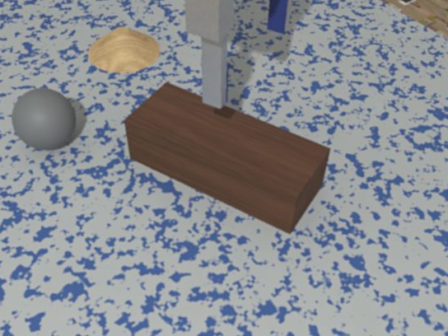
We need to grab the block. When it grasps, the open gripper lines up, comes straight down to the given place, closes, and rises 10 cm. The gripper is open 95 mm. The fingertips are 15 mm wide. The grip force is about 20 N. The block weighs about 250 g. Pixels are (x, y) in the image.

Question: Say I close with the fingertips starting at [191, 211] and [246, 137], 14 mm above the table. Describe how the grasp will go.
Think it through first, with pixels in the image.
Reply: Way in: clear.
The fingers overlap it by 30 mm from their tips.
Width at the pads: 59 mm
Once gripped, the pads press on it head-on.
Weight: about 250 g
Center of mass: [224, 153], 4 mm horizontally from the middle of where it's gripped
The pads can hold that.
Answer: It's held firmly, and lifts cleanly.
